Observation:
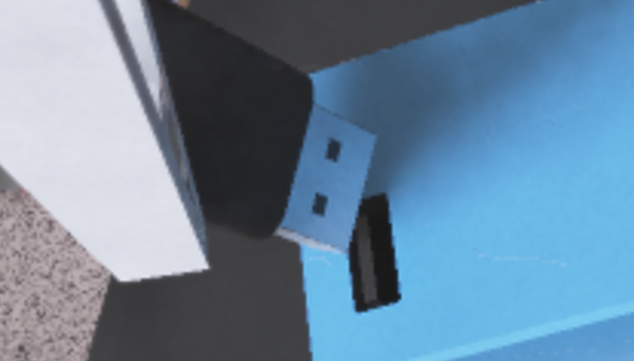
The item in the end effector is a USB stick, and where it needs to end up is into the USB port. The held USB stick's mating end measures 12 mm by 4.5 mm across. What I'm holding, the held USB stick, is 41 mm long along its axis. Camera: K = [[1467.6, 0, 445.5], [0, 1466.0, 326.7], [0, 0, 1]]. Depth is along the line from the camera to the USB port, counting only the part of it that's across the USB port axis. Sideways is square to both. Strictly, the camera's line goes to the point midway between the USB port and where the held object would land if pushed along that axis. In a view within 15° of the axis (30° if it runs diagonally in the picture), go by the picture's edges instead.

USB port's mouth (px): (371, 252)
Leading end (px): (345, 192)
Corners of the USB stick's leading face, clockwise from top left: (343, 131), (378, 134), (348, 254), (313, 249)
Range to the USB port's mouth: 14.7 cm
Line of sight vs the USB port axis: 33°
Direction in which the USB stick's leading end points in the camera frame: [0.56, 0.20, 0.81]
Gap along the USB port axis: 0.0058 m
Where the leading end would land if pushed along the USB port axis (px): (368, 217)
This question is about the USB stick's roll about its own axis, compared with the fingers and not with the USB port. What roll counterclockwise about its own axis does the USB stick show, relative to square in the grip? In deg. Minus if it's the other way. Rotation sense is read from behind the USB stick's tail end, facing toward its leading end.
-28
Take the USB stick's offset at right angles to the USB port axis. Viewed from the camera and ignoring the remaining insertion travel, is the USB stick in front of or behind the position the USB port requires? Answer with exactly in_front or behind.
behind
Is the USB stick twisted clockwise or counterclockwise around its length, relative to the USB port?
Clockwise
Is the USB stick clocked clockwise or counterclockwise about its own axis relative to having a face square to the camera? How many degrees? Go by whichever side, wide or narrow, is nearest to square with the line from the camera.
Counterclockwise, 13°
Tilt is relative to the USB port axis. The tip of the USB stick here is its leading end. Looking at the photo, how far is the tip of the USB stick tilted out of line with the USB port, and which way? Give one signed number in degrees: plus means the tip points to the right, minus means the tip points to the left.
16°
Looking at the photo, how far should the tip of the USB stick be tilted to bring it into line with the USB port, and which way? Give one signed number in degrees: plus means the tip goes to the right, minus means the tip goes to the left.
-16°
